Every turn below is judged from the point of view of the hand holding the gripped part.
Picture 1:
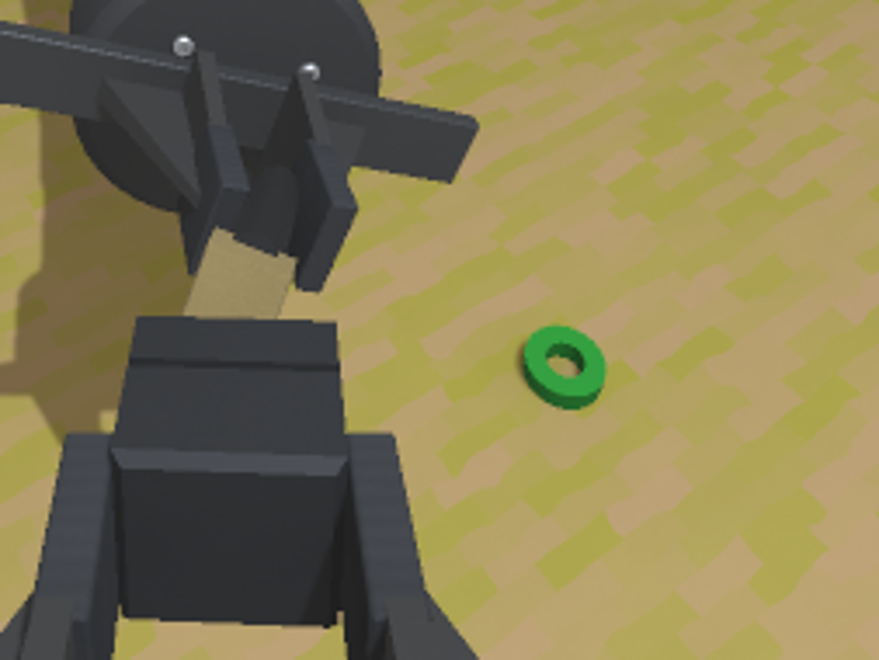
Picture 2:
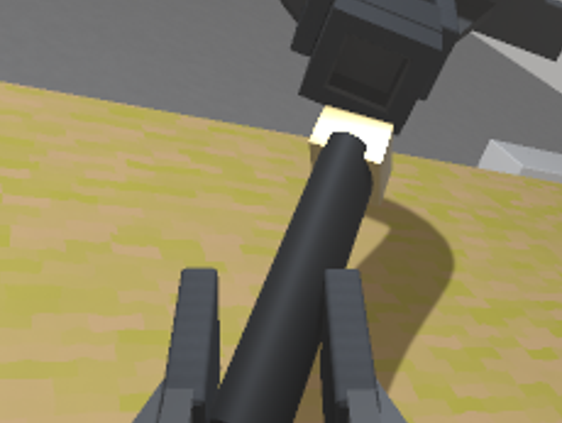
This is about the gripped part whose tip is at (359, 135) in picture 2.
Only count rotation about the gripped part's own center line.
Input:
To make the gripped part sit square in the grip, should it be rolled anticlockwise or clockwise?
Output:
clockwise
